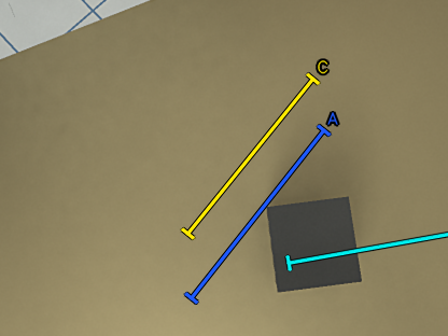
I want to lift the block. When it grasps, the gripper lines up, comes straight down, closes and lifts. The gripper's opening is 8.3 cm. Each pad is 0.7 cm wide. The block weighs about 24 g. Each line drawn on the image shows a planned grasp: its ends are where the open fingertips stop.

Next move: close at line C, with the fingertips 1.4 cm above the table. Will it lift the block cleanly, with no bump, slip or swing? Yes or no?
No
